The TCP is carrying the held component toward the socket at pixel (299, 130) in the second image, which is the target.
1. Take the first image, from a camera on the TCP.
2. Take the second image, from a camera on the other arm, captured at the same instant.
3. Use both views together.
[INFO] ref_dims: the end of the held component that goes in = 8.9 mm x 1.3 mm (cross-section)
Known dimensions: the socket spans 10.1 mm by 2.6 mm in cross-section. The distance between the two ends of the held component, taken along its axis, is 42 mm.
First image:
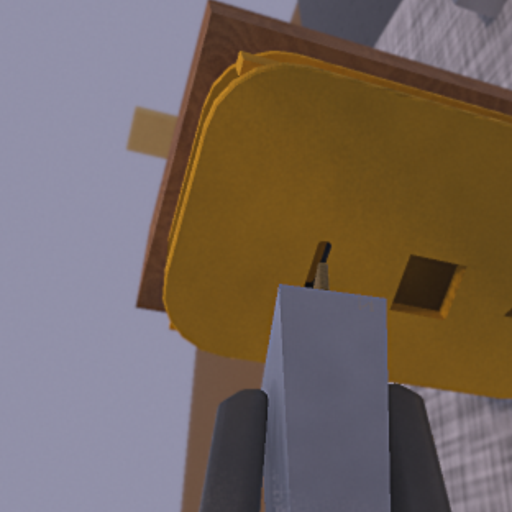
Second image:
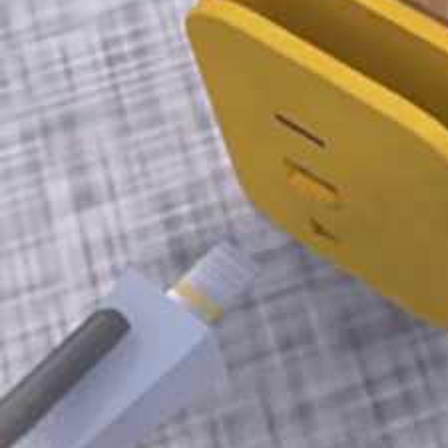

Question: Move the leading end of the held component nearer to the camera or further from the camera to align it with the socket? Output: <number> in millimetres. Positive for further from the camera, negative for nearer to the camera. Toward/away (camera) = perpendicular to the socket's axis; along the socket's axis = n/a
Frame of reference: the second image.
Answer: 9.3

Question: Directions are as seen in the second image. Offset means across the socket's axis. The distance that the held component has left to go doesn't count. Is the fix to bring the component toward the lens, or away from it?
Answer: Away from the lens, 9.3 mm.

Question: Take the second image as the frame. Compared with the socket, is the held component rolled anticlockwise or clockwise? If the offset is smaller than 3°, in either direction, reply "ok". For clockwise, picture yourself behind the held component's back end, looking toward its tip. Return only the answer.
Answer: anticlockwise

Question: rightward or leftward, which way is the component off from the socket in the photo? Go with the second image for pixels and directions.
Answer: rightward

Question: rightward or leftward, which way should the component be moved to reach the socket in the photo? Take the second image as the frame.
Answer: leftward

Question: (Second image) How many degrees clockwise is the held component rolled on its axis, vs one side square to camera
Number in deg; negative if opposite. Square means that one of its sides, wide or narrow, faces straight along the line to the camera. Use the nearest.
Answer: -29

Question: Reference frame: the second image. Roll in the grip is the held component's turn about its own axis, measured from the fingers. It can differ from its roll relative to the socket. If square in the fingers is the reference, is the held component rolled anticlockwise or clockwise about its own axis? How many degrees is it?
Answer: 11° clockwise

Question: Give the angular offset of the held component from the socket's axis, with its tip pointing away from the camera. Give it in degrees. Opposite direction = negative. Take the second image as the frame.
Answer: 6

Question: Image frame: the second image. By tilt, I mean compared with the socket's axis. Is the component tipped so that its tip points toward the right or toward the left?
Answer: Its tip points toward the right.

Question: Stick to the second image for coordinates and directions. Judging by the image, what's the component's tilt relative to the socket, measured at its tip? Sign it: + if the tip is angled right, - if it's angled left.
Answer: 8°
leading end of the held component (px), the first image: (317, 288)
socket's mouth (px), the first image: (317, 266)
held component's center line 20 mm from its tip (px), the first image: (321, 392)
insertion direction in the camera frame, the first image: [-0.18, -0.31, 0.93]
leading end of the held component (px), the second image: (243, 255)
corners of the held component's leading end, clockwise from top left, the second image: (222, 238), (263, 268), (264, 272), (223, 243)
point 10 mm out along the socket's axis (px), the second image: (263, 177)
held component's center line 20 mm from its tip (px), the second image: (144, 353)
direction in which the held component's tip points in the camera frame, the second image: [0.62, -0.59, 0.51]
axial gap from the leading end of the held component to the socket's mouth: 23.7 mm
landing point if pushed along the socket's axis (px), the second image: (335, 134)
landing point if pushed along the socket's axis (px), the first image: (292, 219)

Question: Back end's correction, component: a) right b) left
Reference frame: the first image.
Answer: a

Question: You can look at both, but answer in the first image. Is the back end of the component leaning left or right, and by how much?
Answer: Left, 10°
